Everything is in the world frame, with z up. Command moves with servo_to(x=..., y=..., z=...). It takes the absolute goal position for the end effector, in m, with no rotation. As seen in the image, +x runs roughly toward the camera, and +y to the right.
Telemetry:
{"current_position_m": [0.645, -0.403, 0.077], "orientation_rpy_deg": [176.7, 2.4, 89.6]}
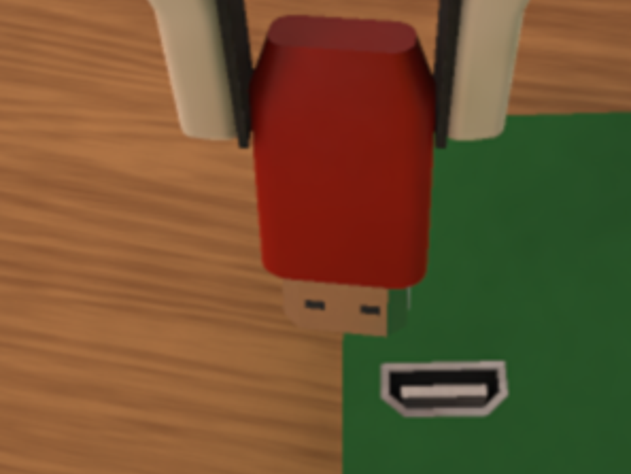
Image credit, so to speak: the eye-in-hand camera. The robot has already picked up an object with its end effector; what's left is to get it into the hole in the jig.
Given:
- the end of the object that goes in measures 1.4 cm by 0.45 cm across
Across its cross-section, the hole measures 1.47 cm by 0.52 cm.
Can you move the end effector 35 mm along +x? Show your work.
Now at [0.645, -0.403, 0.077]
Move by [0.035, 0.000, 0.000]
x: 0.645 + 0.035 = 0.680
y: -0.403 + 0.000 = -0.403
z: 0.077 + 0.000 = 0.077
Final answer: servo_to(x=0.680, y=-0.403, z=0.077)
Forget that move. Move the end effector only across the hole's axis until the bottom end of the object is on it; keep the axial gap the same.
servo_to(x=0.645, y=-0.391, z=0.077)
